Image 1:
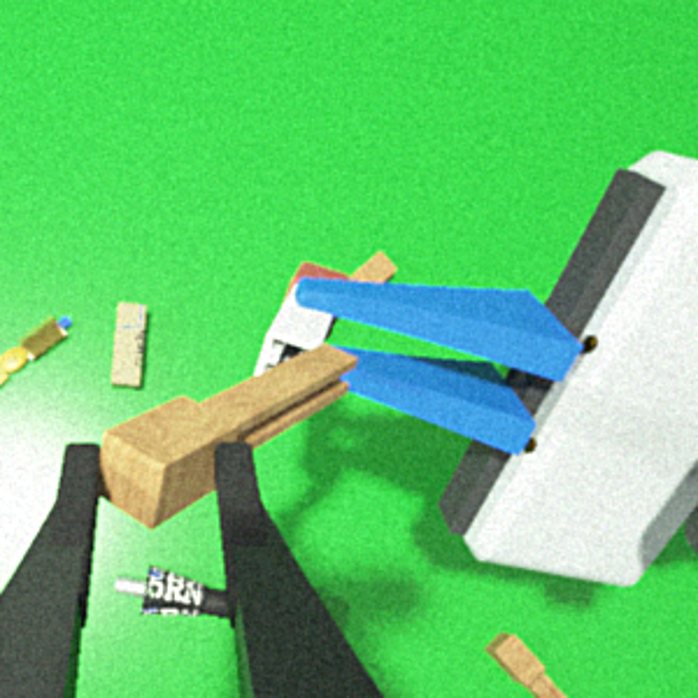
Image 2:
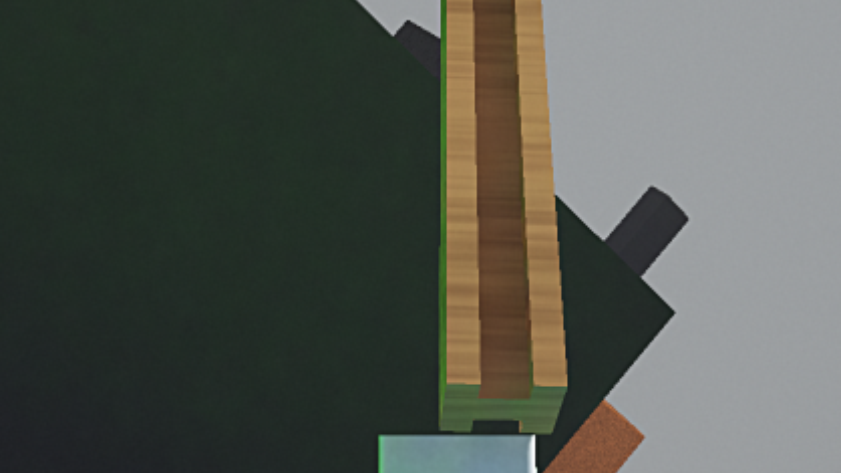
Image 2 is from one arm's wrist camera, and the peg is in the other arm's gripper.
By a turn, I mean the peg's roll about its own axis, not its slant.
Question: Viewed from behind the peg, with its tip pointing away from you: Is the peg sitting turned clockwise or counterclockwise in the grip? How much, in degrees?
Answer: 12° clockwise
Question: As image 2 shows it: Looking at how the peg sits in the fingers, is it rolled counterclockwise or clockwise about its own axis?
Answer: counterclockwise
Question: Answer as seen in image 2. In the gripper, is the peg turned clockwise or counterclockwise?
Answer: counterclockwise
